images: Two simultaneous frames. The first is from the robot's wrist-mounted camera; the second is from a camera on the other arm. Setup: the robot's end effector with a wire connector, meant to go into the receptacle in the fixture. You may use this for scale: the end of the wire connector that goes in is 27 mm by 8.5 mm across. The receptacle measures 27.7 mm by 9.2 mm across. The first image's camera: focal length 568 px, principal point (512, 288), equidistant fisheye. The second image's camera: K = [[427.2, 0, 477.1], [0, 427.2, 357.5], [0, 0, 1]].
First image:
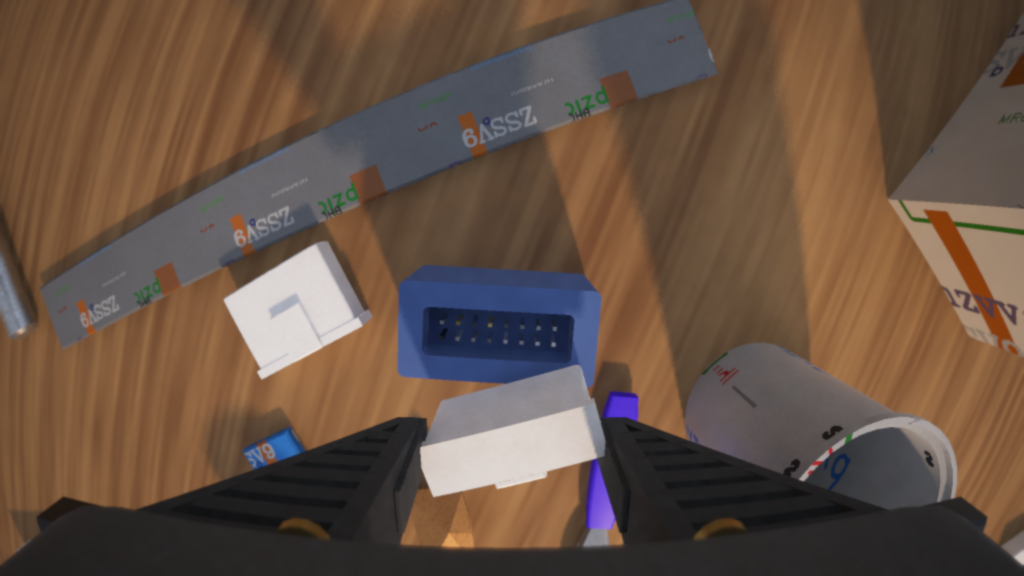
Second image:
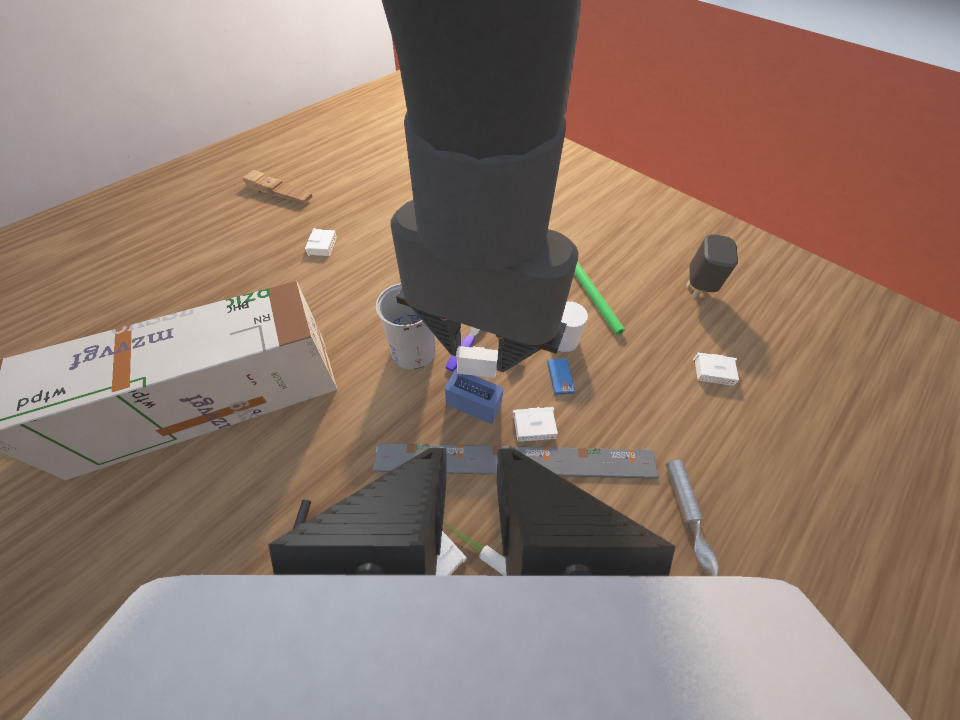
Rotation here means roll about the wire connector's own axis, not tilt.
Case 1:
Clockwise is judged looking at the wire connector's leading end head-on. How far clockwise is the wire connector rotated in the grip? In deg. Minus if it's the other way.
+17

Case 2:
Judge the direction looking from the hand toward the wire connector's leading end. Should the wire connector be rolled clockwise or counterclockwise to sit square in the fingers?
clockwise

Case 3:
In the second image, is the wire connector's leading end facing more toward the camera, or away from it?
away
